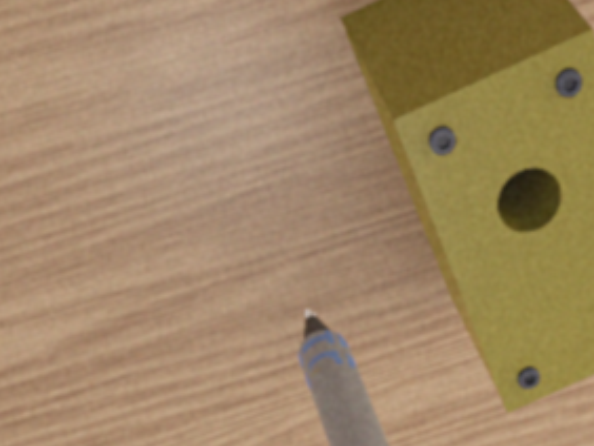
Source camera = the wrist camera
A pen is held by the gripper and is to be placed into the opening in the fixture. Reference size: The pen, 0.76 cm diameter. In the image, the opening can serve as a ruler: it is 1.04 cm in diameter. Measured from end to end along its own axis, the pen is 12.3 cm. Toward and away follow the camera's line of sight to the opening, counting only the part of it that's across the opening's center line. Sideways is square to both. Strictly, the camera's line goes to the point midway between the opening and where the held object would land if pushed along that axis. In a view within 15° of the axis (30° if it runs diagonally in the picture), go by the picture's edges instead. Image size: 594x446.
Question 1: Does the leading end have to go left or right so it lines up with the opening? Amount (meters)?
0.038 m right
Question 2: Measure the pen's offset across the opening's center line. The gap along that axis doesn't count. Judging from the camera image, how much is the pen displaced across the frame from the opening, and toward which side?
38 mm toward the left
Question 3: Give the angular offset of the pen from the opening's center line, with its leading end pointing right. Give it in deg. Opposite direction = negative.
-1
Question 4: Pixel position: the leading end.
(308,311)
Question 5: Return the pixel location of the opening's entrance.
(529,200)
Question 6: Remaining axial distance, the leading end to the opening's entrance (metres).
0.006 m
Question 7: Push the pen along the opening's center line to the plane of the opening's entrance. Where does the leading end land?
(300,290)
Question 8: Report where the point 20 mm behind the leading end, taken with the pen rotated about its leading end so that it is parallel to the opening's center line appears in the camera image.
(334,385)
